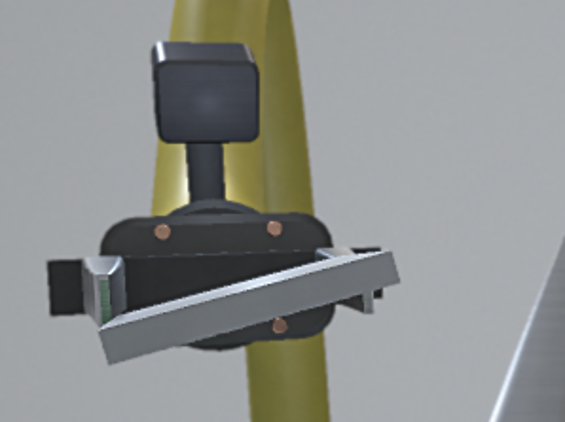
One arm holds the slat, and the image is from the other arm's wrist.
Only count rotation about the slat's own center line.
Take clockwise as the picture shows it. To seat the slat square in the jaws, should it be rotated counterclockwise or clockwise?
Clockwise
